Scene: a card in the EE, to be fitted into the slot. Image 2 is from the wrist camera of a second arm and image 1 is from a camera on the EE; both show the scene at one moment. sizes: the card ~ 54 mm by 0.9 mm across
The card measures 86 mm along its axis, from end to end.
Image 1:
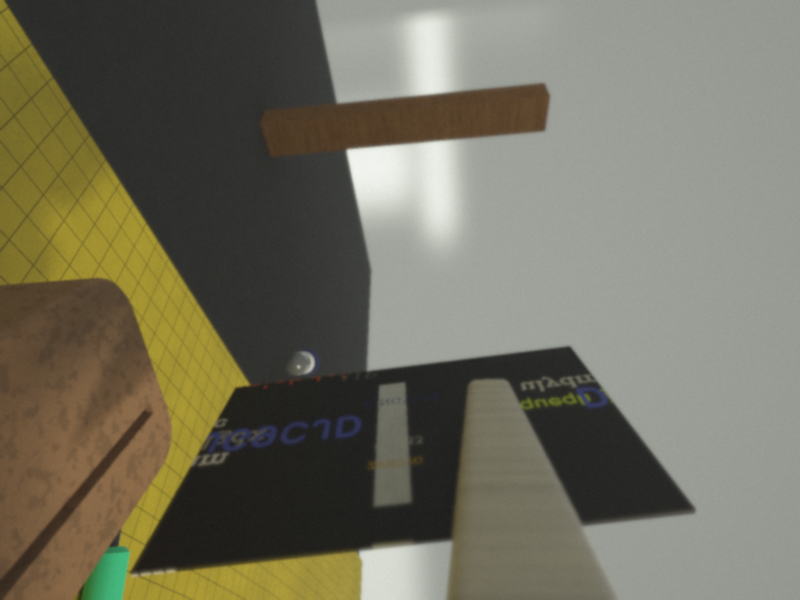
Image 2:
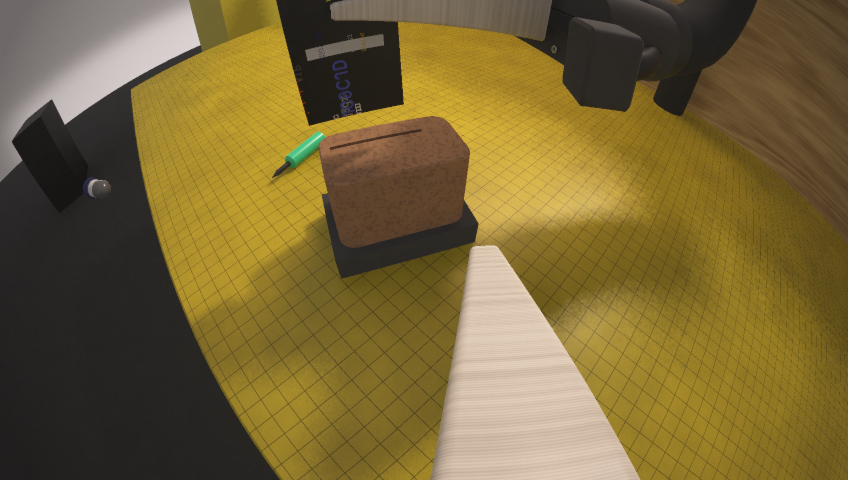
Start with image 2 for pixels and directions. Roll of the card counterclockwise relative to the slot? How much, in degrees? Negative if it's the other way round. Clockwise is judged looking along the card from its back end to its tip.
-3

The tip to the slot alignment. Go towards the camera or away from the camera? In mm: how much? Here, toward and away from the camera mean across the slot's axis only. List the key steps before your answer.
Image 2: tip at [356, 114], slot at [376, 138]
Image 1: tip at [195, 458], slot at [77, 498]
Let g be the gap along the axis, d the offset away from image 2's camera, and s the offset to the right in image 2
s ≈ -9.9 mm
In image 2 it looks 15.0 mm out along the axis: 0.84 g + 0.54 d + 0.02 s = 15.0
In image 1 it looks -6.6 mm across the axis (down is positive): 0.81 d + 0.58 s = -6.6
Solving: g = 18.8 mm, d = -1.1 mm
So: away, 1.1 mm

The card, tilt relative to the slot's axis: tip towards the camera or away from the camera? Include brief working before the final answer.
If it were straight, the card would be seen about 62° from end-on
It's seen about 59° from end-on
Its back end leans 62 - 59 = 3° towards the camera, so its tip points away from the camera
So: away
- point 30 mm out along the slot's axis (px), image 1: [231, 491]
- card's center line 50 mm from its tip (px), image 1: [438, 429]
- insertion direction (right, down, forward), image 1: [-1.00, 0.07, 0.07]
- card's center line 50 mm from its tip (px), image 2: [341, 29]
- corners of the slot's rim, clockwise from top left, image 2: [329, 147], [420, 129], [422, 131], [330, 150]
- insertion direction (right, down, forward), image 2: [-0.01, 0.64, 0.77]
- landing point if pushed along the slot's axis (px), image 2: [359, 141]
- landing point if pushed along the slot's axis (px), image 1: [108, 462]

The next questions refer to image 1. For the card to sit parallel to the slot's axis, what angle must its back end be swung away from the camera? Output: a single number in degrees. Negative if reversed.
-1
